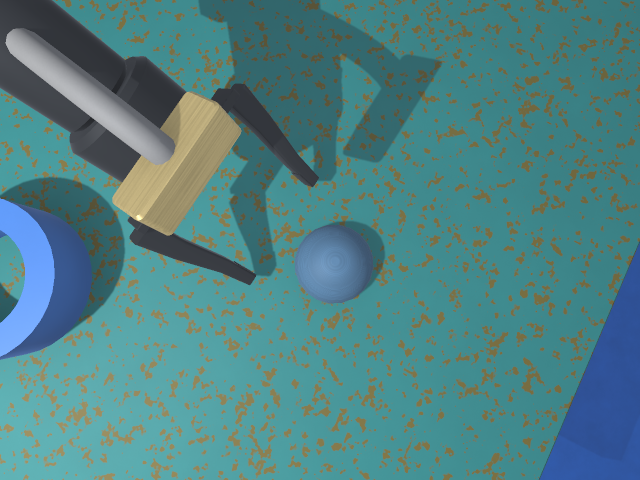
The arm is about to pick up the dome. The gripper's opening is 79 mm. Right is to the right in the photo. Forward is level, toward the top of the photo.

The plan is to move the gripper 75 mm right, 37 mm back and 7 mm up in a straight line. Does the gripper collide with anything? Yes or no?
No
